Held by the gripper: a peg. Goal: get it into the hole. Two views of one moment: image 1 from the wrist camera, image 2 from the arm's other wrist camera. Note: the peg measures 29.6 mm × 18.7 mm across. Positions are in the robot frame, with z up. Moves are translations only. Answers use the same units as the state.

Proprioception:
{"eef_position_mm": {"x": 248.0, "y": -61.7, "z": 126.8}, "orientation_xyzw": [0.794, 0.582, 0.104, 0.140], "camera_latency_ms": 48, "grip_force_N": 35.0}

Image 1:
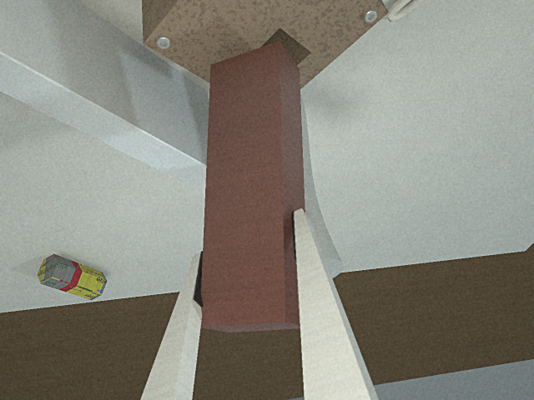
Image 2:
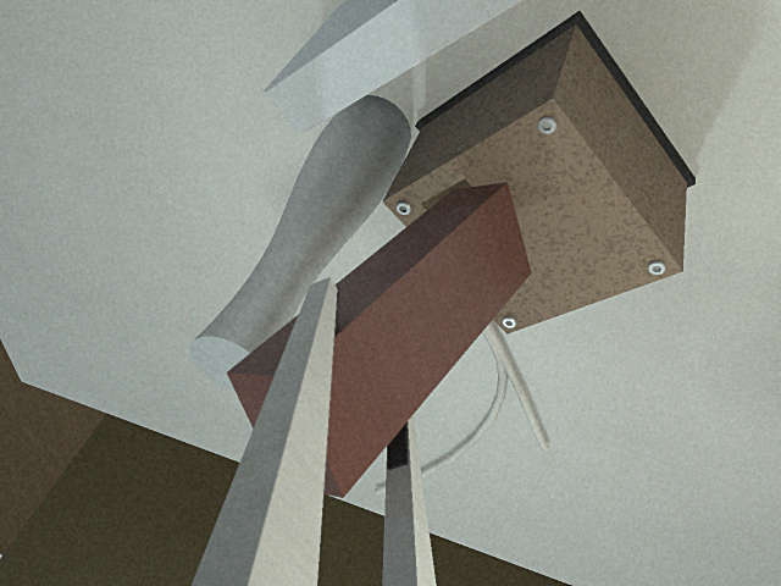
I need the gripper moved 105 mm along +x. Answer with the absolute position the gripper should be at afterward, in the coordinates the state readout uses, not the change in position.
{"x": 353.0, "y": -61.7, "z": 126.8}
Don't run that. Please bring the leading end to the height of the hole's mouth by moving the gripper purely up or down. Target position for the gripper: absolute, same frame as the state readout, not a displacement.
{"x": 248.0, "y": -61.7, "z": 116.7}
